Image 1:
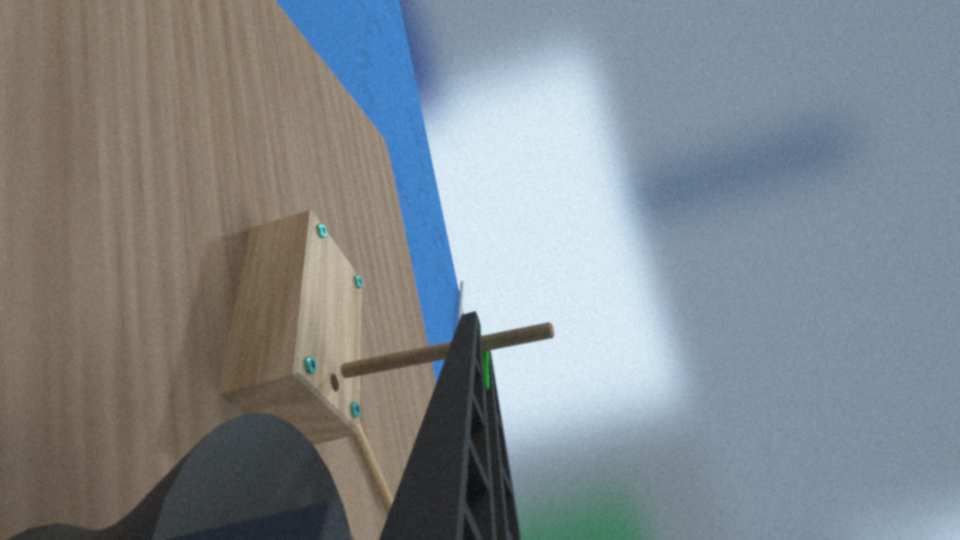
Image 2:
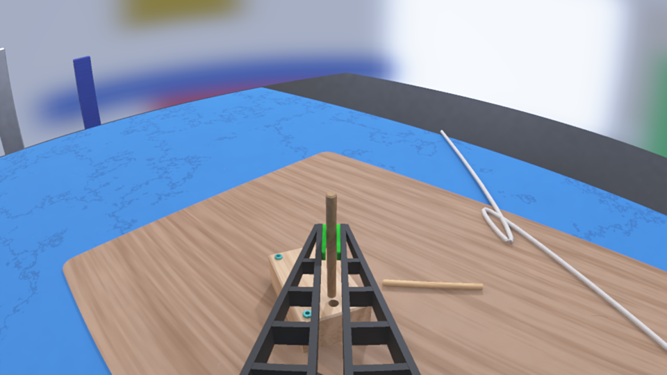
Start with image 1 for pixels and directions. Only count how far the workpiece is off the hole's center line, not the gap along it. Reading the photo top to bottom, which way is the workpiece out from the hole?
Toward the top

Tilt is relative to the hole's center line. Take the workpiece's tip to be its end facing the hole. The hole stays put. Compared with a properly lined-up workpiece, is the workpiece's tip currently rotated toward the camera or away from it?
The tip is rotated 5° away from the camera.

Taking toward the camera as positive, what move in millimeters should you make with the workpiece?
2.3 mm

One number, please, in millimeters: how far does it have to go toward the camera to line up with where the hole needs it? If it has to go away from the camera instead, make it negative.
+2.3 mm

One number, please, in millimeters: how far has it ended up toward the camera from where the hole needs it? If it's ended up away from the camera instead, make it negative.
-2.3 mm

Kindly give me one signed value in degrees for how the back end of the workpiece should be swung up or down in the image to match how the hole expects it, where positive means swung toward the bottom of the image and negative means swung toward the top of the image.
-3°

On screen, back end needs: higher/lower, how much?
Higher, 3°
